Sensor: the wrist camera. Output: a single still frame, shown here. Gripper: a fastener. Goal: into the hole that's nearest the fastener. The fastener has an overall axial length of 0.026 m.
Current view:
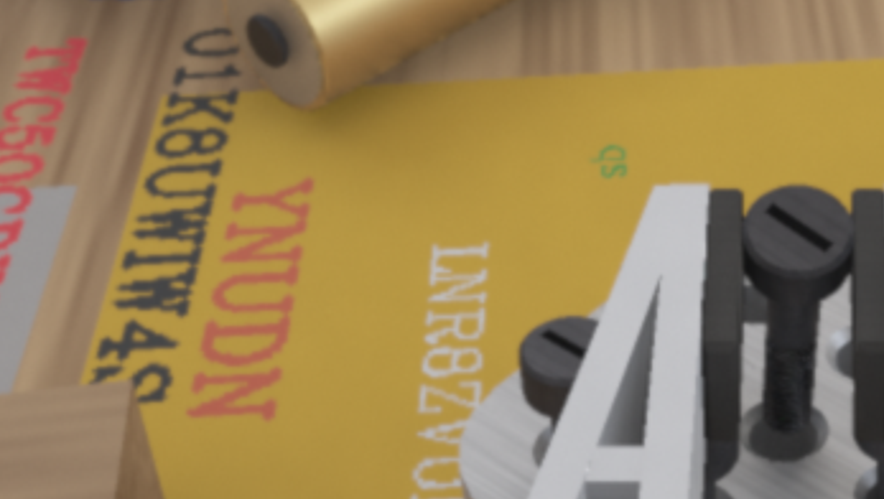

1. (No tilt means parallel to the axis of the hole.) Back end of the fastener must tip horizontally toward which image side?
Left
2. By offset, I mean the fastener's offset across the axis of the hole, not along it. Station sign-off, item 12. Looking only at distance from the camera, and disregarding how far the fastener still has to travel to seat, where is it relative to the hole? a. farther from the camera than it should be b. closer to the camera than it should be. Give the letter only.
a
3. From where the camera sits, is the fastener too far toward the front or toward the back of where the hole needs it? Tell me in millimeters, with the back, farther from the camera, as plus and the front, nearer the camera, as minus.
+1.2 mm
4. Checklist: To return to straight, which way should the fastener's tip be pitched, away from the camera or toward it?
The tip should be pitched 17° toward the camera.
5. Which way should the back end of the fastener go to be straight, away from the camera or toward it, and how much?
Away from the camera, 17 degrees.
